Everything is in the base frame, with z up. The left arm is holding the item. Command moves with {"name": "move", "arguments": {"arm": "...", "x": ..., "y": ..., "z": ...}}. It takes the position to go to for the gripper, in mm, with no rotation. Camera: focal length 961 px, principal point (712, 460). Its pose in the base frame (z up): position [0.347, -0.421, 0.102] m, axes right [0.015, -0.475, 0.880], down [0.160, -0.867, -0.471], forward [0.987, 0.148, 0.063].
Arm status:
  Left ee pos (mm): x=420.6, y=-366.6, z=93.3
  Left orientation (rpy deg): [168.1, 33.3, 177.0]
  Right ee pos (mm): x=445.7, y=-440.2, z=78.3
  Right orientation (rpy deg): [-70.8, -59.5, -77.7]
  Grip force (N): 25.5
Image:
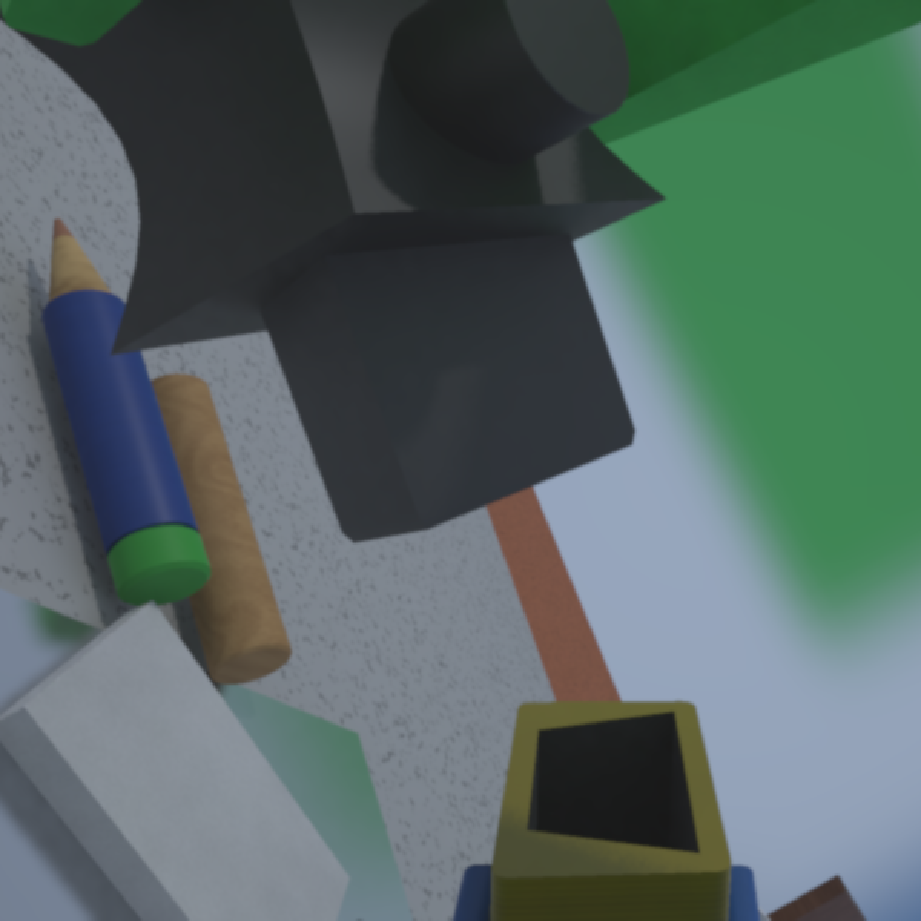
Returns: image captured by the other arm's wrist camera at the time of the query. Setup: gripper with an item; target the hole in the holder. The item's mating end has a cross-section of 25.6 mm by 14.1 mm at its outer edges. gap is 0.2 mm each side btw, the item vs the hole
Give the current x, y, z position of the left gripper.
x=420.6, y=-366.6, z=93.3
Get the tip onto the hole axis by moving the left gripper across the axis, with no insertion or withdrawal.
{"name": "move", "arguments": {"arm": "left", "x": 427.5, "y": -369.7, "z": 103.2}}
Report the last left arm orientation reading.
[168.1, 33.3, 177.0]
